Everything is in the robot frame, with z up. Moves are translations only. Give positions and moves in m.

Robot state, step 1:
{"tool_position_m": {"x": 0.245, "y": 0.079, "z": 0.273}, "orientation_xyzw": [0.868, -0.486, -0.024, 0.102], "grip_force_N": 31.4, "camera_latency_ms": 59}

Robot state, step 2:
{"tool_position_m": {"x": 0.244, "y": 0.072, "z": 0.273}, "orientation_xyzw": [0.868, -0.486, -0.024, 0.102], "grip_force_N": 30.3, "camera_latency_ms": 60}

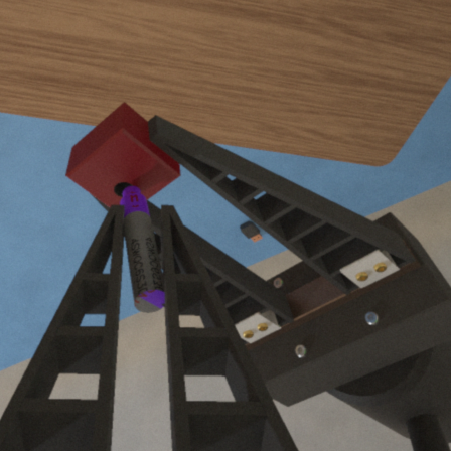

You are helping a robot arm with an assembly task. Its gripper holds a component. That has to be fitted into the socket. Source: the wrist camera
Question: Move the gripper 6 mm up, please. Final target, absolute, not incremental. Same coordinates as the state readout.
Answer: {"x": 0.244, "y": 0.072, "z": 0.279}
